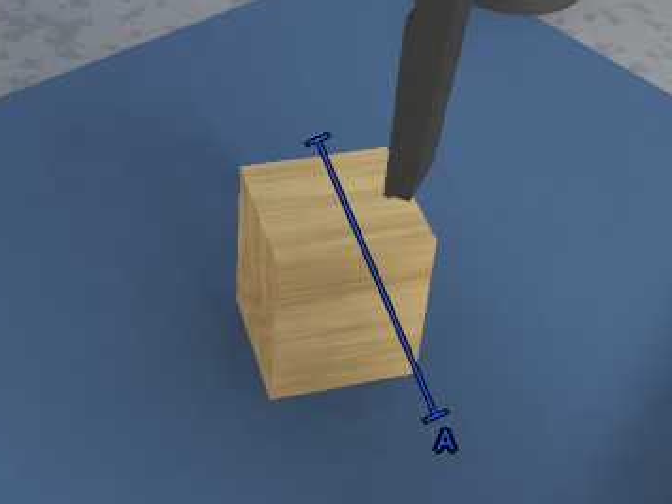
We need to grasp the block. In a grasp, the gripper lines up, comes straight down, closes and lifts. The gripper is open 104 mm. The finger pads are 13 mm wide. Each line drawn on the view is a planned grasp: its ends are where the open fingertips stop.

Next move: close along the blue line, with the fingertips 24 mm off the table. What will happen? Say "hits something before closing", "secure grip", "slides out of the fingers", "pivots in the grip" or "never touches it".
secure grip
